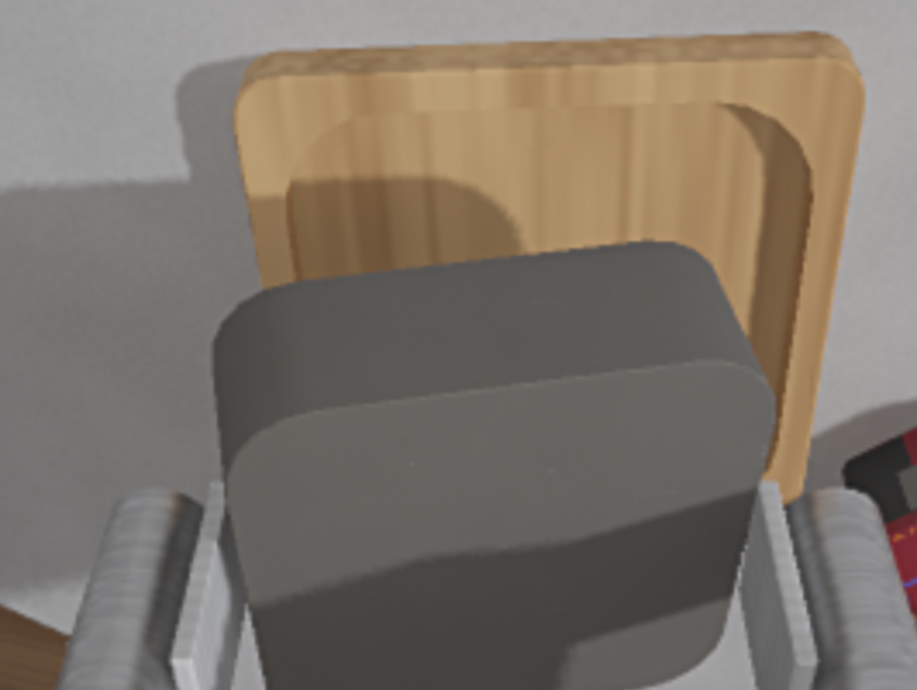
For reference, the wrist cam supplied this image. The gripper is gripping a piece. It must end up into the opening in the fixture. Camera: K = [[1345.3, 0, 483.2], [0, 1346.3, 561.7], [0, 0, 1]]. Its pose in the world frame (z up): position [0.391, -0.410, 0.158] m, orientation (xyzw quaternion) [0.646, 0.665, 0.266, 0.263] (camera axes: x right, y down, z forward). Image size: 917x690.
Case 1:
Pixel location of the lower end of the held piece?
x=471, y=449
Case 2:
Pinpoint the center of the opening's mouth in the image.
x=548, y=340
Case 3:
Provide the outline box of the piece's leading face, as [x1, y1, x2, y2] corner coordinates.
[196, 228, 733, 625]
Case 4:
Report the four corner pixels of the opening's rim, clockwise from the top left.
x=269, y=116, x=827, y=97, x=767, y=515, x=333, y=526
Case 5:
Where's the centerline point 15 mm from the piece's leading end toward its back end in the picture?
x=495, y=539
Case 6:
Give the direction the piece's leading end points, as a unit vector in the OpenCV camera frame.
[-0.19, -0.76, 0.62]
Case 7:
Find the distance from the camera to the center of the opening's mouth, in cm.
18.3 cm
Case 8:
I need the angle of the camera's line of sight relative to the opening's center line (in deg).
34.7
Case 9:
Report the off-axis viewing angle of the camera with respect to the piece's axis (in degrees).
46.9
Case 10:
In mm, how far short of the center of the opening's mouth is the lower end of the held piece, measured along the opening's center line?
19.5 mm
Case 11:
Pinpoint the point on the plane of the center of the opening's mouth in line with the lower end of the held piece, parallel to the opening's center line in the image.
x=473, y=358
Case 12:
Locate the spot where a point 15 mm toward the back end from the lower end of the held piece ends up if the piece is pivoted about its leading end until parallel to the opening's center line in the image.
x=470, y=531
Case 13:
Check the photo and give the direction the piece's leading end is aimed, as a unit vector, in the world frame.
[-0.11, -0.20, -0.97]
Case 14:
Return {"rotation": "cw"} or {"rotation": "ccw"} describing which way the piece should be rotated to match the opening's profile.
{"rotation": "ccw"}
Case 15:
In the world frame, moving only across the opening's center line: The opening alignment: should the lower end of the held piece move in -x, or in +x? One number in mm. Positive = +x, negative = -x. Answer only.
-3.3
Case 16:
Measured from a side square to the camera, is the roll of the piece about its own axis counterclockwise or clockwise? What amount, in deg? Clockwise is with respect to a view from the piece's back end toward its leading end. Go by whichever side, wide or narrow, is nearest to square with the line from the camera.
10.1° clockwise
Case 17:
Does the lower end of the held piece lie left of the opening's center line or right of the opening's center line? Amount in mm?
10.1 mm left
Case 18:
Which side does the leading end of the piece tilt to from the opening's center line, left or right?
Left
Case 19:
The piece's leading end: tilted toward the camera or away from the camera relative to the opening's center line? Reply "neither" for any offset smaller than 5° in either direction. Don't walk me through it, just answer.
Toward
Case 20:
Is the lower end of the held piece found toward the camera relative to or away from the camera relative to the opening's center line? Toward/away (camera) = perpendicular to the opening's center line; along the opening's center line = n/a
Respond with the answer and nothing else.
Away
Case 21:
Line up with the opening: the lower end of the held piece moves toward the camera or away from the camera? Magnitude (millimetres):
2.8 mm toward
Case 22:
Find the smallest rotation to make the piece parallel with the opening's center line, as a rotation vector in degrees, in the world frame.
[12, -6, 0]
